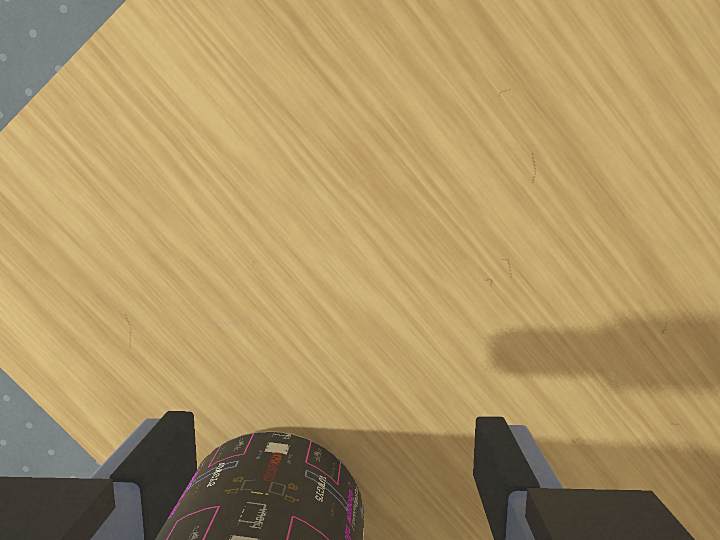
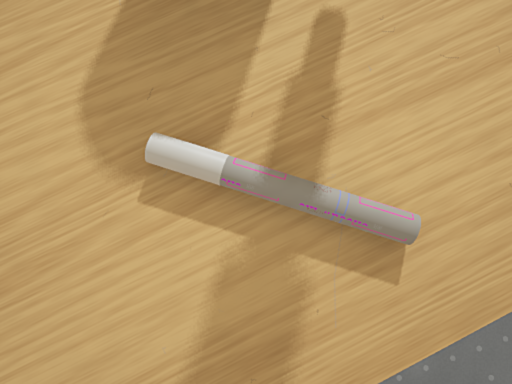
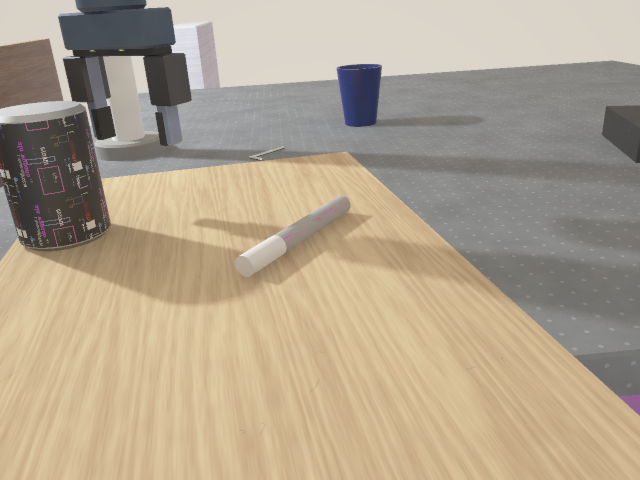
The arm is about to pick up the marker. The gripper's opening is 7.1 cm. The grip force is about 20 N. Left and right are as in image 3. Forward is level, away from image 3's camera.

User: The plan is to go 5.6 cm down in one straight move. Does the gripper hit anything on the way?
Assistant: No.
